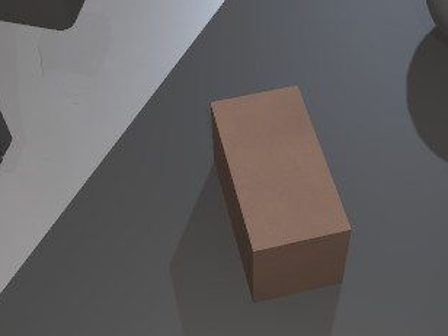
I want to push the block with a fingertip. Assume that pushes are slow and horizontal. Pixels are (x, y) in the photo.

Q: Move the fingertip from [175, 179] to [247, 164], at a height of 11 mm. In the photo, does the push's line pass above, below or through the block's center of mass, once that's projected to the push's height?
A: Above it

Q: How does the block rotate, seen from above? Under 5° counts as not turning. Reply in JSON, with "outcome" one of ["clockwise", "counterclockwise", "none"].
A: {"outcome": "clockwise"}
